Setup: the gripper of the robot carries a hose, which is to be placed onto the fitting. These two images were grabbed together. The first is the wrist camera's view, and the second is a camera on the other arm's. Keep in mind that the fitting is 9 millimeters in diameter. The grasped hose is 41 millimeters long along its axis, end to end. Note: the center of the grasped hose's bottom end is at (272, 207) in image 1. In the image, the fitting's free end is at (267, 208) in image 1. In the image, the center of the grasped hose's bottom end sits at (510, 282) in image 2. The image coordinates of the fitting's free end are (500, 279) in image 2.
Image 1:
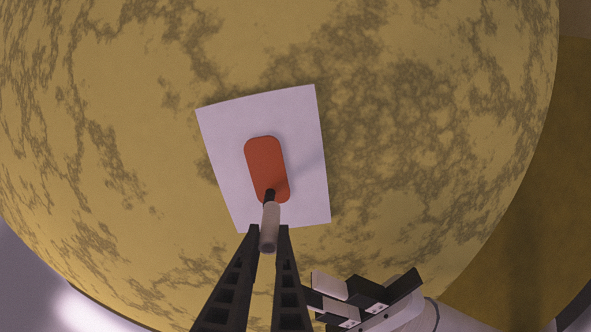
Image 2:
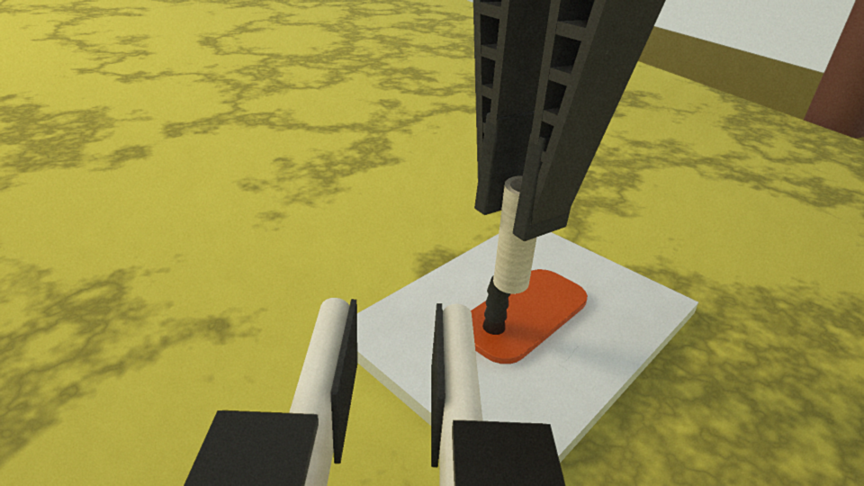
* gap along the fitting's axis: 0.5 mm
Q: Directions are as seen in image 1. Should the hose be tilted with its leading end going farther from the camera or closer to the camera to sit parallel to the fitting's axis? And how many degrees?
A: farther, 2°
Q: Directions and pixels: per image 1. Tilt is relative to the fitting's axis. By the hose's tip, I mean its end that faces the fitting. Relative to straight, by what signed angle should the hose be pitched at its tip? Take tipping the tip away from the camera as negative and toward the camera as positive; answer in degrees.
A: -2°
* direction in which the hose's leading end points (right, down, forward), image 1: [-0.03, -0.48, 0.88]
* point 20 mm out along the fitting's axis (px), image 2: (506, 233)
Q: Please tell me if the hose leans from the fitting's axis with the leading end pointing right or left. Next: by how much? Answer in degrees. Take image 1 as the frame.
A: left, 2°
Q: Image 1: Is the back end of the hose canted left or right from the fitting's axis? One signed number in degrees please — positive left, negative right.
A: -2
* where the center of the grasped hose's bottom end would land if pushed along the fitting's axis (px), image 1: (272, 207)
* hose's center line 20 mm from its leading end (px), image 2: (517, 238)
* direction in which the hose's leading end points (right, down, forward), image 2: [-0.02, 0.81, 0.59]
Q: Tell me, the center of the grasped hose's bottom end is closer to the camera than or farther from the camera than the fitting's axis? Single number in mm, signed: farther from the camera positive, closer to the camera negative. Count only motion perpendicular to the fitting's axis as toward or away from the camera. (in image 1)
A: -2.4
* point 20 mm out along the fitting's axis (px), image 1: (264, 225)
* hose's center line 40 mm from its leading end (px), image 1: (268, 247)
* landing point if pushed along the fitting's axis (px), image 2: (510, 283)
